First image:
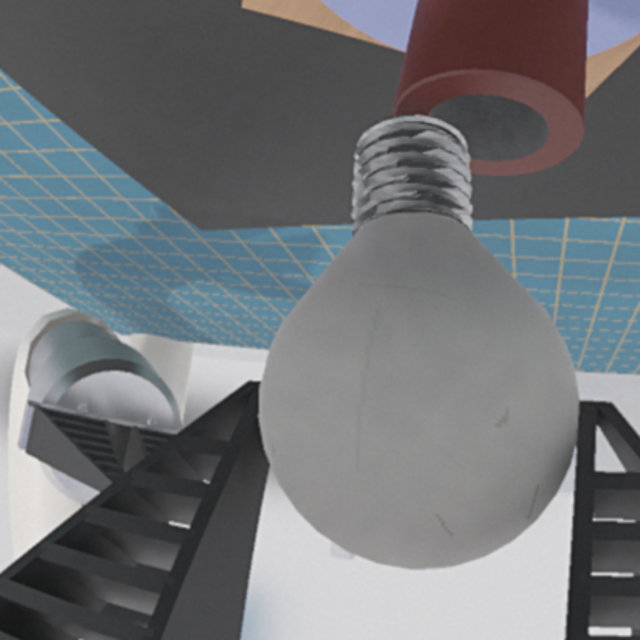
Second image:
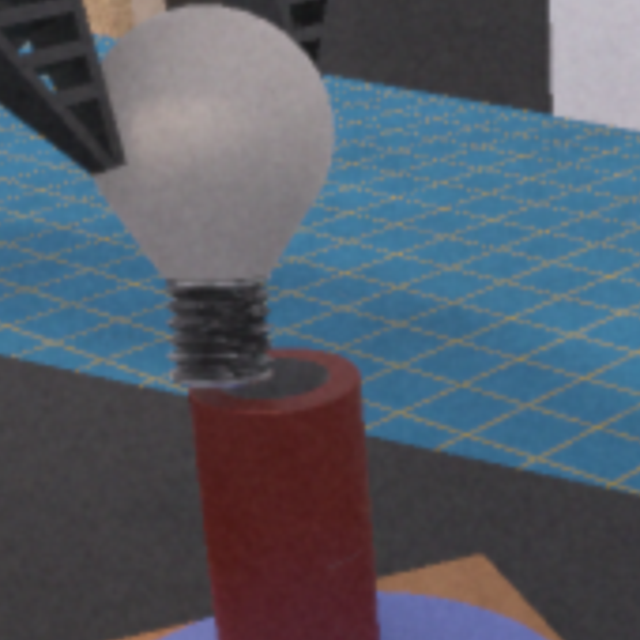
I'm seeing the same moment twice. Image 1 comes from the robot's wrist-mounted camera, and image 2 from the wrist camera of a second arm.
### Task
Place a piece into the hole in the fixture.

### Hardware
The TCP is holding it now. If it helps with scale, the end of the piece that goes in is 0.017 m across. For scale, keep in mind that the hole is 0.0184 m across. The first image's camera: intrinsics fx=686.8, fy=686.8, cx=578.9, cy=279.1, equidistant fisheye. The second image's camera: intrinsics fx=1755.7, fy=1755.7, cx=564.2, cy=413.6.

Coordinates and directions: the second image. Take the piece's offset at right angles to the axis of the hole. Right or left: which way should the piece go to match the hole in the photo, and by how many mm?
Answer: Right, 8.4 mm
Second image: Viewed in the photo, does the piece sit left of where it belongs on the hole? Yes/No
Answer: Yes
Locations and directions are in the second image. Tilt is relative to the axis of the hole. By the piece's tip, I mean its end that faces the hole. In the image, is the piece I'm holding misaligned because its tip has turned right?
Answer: No
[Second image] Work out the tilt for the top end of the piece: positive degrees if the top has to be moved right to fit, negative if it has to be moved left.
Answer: -3°
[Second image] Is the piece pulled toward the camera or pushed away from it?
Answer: pulled
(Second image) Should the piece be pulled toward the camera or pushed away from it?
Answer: pushed
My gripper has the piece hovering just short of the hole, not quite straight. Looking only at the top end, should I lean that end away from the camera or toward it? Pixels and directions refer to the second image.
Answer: Toward the camera.
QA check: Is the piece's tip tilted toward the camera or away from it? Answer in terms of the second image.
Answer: The tip is tilted 11° toward the camera.
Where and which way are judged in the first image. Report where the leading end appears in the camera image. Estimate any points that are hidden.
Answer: (412, 147)
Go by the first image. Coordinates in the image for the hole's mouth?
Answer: (487, 130)
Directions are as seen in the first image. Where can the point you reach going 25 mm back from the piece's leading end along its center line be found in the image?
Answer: (414, 301)
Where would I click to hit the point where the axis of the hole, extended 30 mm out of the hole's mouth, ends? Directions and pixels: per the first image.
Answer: (467, 326)
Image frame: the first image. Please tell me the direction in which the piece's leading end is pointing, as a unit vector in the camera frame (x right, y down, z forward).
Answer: [-0.14, -0.89, 0.44]
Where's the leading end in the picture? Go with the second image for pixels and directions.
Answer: (222, 378)
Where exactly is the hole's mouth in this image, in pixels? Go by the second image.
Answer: (274, 378)
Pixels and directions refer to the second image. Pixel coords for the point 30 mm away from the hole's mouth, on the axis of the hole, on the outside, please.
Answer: (257, 204)
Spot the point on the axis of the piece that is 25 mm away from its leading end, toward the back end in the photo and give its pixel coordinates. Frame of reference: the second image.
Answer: (214, 223)
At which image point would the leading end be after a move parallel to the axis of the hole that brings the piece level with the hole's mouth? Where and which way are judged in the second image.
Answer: (224, 398)
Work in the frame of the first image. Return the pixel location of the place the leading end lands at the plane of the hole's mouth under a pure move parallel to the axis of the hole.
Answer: (415, 127)
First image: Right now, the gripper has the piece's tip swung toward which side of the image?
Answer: Left
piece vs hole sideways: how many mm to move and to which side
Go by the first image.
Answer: 10.7 mm, right
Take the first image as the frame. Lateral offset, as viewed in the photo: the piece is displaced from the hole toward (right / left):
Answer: Left
